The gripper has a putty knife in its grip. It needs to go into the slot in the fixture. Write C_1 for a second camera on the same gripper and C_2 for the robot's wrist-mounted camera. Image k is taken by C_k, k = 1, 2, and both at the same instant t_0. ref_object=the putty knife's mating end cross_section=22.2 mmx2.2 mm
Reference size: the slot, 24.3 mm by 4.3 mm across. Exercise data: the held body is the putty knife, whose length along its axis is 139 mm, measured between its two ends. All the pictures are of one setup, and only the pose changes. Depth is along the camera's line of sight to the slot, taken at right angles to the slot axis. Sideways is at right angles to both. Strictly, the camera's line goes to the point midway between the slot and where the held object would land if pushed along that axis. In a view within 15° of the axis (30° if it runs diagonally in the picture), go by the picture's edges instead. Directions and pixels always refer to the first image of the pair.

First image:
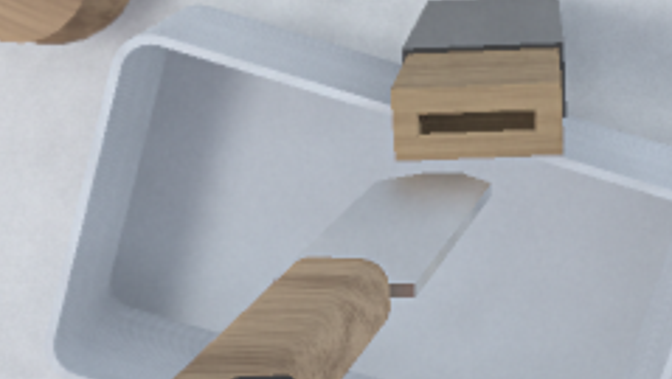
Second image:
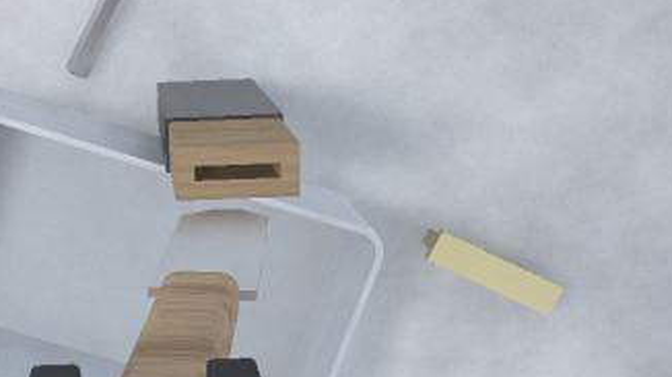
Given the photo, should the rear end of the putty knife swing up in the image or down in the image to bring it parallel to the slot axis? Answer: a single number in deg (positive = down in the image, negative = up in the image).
-1

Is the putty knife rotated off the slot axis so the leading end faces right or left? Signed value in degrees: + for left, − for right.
-11

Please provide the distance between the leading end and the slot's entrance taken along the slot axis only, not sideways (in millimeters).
23.9 mm

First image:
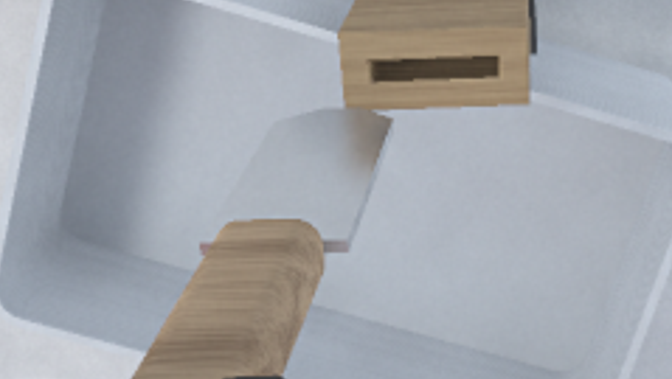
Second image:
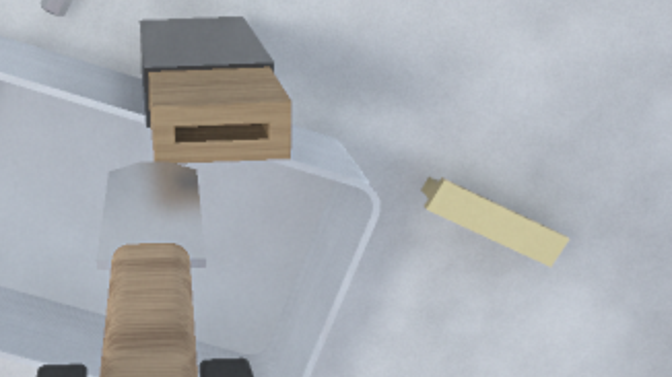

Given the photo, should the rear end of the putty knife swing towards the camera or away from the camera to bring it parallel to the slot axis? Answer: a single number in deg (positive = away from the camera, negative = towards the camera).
-2

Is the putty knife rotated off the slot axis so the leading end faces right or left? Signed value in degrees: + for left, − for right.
-1

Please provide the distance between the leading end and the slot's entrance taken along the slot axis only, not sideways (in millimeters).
0.7 mm

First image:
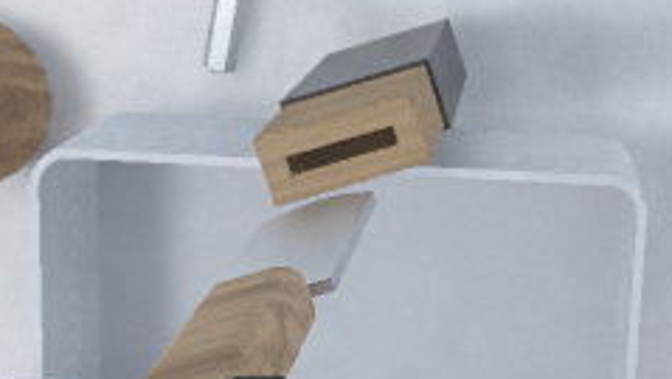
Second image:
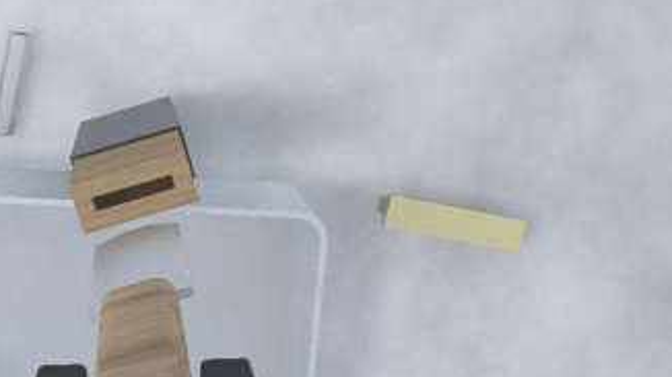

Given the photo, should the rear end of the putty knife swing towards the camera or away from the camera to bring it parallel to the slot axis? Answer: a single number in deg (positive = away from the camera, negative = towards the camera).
0

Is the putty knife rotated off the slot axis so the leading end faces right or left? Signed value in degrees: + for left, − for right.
0

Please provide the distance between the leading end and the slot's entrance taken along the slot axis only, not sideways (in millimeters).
27.9 mm

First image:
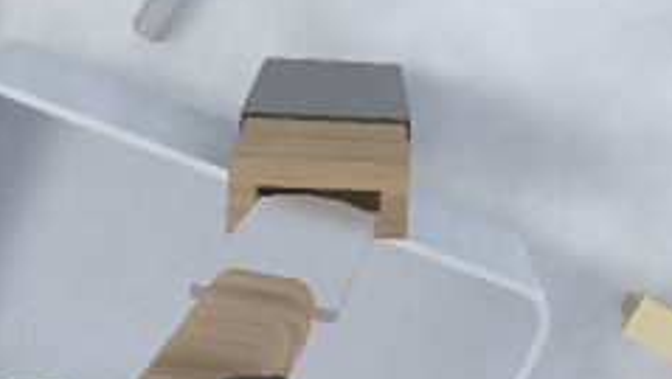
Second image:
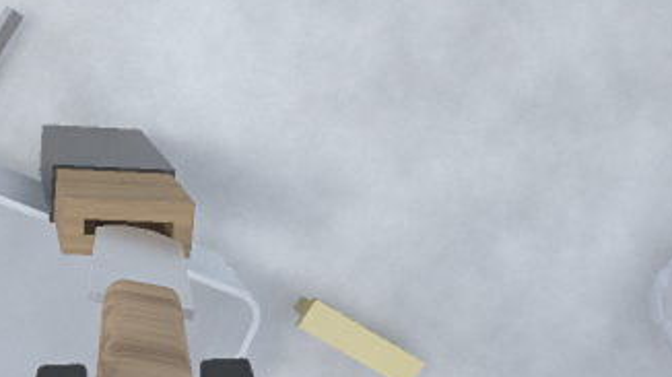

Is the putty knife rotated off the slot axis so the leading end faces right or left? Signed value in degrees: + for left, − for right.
-7

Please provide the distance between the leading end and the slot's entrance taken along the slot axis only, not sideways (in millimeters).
6.1 mm

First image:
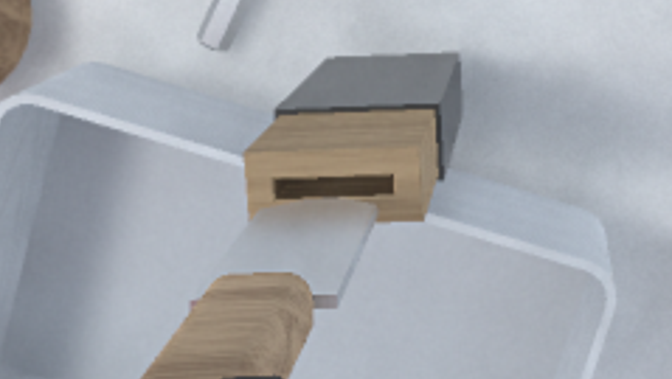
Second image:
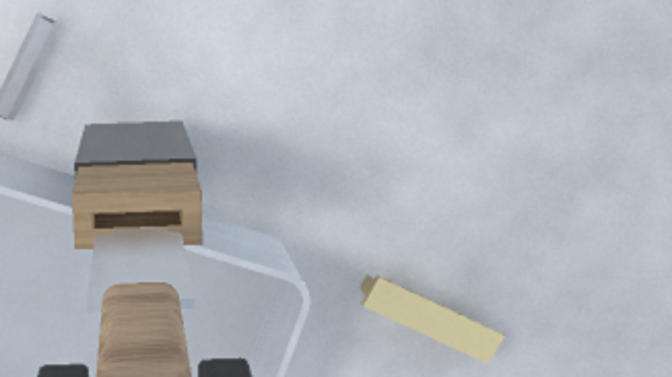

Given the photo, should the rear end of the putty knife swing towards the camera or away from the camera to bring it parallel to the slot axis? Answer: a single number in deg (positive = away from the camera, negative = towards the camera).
0

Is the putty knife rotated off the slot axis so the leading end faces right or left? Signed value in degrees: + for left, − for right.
0

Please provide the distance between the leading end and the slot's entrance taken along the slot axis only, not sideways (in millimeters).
10.2 mm
